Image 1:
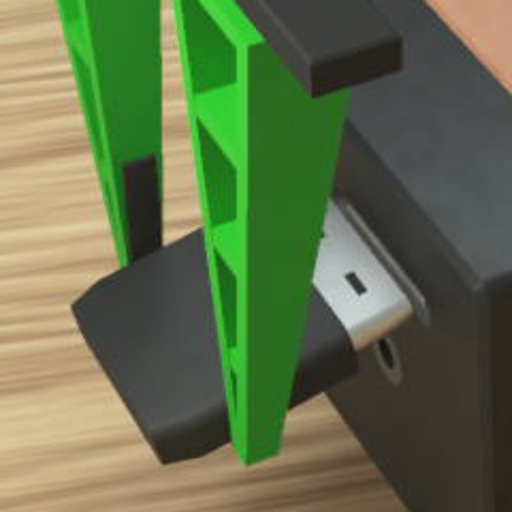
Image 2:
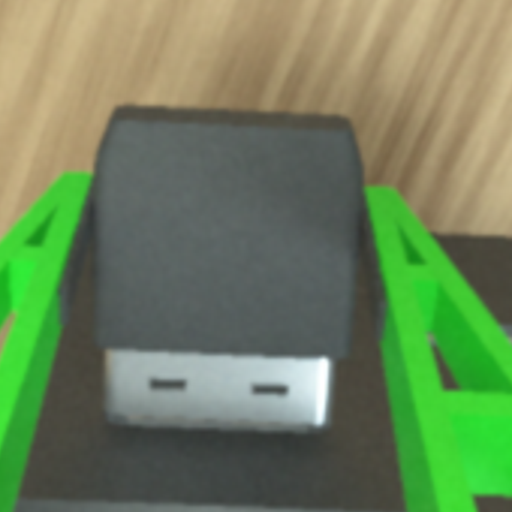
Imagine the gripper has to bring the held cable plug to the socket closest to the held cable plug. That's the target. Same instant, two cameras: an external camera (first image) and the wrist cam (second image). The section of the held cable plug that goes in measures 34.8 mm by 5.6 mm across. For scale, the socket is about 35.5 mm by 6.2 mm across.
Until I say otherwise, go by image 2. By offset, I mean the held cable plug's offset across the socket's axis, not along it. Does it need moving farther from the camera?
Yes.

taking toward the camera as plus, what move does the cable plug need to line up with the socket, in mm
-2.0 mm

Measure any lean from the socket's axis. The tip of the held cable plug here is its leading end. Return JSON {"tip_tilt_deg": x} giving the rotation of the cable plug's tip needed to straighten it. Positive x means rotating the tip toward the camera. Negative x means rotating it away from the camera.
{"tip_tilt_deg": -10}

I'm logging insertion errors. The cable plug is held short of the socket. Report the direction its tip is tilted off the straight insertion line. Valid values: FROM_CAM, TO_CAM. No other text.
TO_CAM
